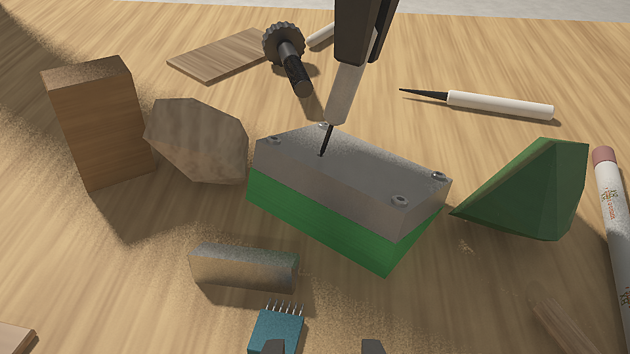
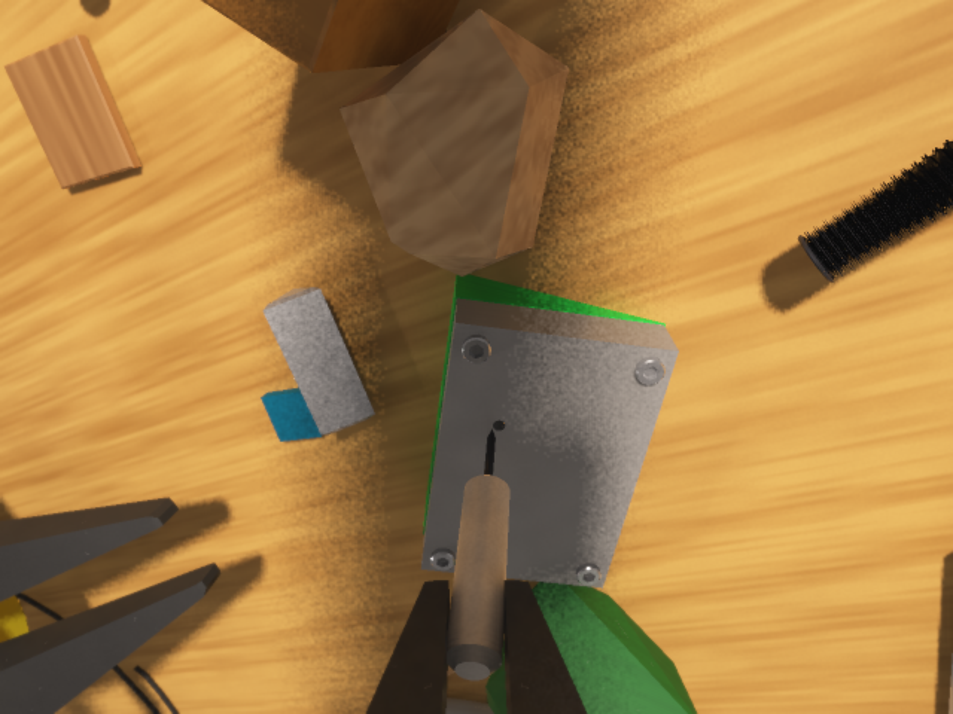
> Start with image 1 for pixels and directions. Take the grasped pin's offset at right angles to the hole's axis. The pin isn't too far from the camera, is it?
No, it isn't.
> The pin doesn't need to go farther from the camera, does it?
Yes, it does.
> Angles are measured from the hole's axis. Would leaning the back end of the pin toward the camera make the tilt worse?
Yes
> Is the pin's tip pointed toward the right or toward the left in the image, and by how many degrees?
Toward the left, 6°
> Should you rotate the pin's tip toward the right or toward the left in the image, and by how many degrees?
Toward the right, 6°
